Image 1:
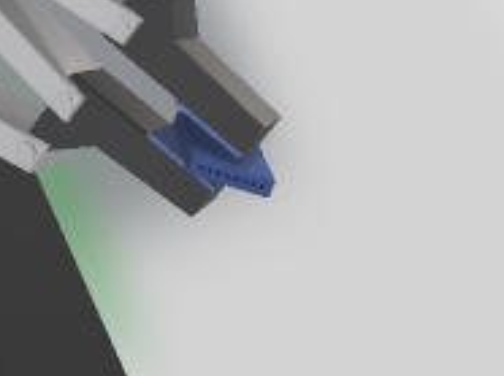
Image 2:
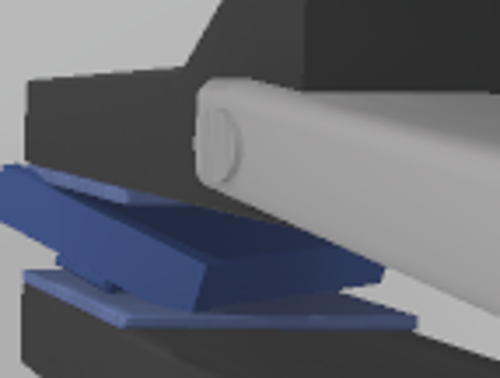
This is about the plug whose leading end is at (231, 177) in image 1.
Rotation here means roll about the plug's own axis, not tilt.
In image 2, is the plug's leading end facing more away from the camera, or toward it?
Away

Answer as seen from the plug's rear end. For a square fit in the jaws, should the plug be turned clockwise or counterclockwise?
Counterclockwise
